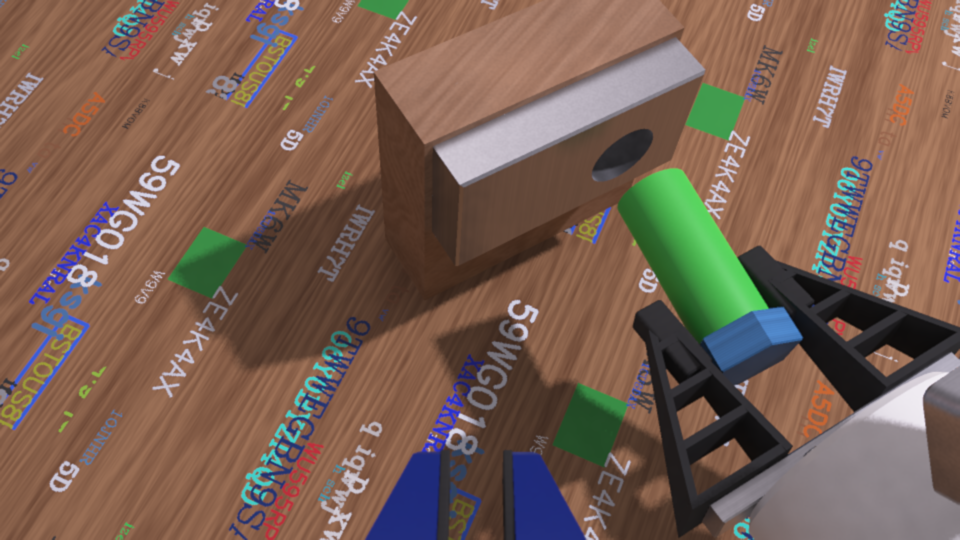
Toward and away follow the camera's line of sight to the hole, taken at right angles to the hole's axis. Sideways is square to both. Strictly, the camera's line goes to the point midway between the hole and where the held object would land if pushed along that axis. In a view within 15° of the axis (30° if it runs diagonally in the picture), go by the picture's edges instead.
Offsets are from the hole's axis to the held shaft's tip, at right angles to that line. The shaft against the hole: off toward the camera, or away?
toward the camera
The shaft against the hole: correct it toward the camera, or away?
away
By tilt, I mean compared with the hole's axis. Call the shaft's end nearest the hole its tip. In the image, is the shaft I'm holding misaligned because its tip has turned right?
Yes
